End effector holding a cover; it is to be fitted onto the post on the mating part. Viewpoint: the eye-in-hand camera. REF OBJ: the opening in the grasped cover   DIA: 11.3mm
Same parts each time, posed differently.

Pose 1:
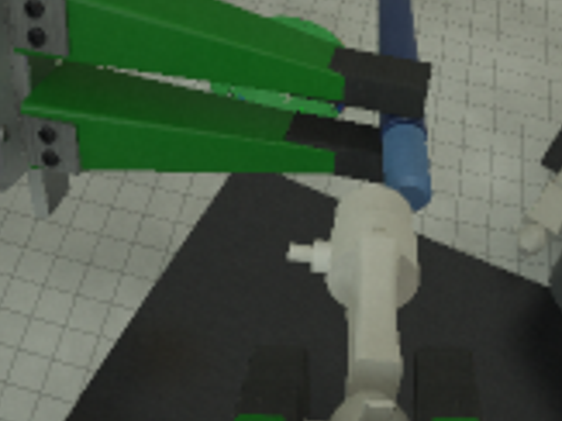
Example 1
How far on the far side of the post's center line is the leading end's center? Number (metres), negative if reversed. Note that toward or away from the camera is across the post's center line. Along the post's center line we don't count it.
0.0011
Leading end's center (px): (373, 215)
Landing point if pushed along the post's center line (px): (373, 204)

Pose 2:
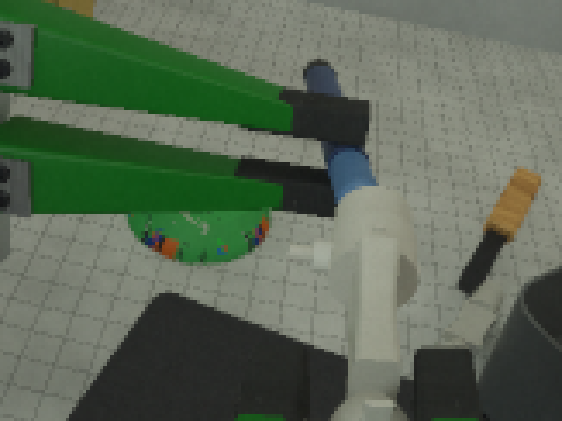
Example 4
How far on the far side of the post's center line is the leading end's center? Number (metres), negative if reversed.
-0.0024
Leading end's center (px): (373, 215)
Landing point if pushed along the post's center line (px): (365, 192)

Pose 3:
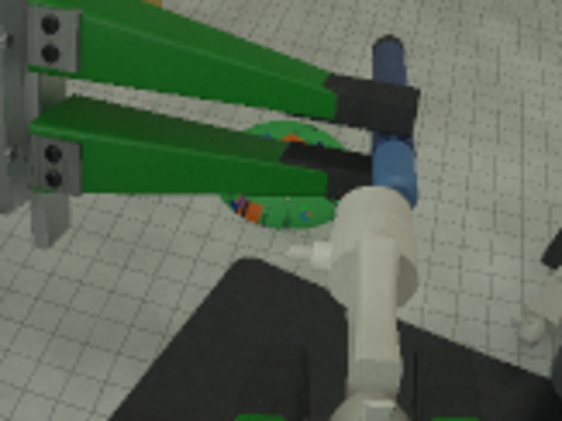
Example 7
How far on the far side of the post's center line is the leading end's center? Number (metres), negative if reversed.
-0.0007
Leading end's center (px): (373, 215)
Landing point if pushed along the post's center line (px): (374, 197)

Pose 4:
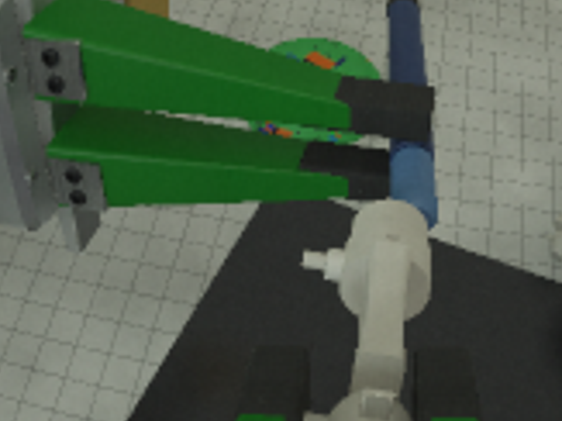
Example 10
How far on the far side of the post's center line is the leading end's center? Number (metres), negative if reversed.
-0.0028
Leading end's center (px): (390, 230)
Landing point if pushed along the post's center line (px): (390, 212)

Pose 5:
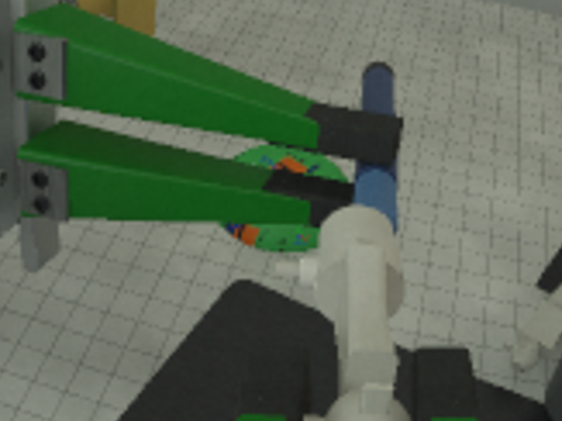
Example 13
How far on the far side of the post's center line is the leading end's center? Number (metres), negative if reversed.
-0.0009
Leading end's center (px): (356, 237)
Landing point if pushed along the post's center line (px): (357, 225)

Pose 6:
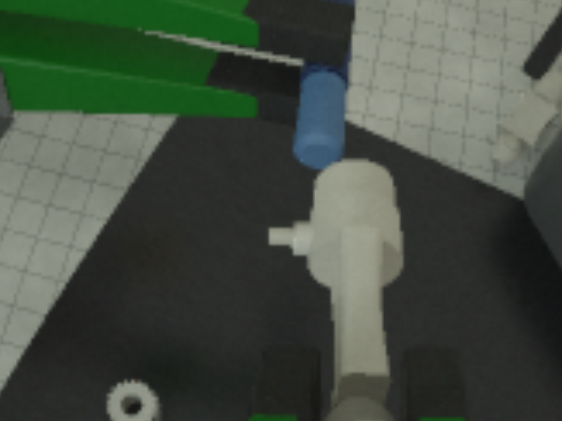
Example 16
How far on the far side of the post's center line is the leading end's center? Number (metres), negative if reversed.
0.0029
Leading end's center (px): (354, 186)
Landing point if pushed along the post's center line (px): (355, 168)

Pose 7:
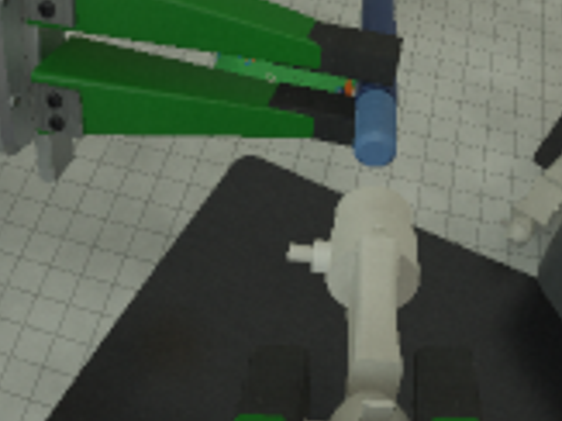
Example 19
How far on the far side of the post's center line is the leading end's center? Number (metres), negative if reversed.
0.0000
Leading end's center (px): (373, 215)
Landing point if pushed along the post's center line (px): (375, 153)

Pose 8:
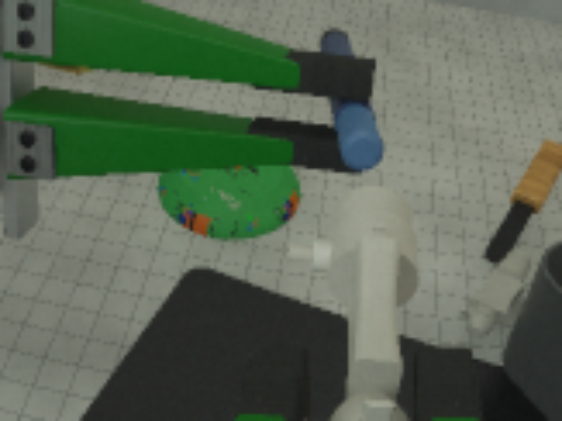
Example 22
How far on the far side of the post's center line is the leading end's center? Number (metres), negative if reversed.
0.0050
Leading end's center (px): (373, 215)
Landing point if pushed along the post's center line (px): (363, 172)
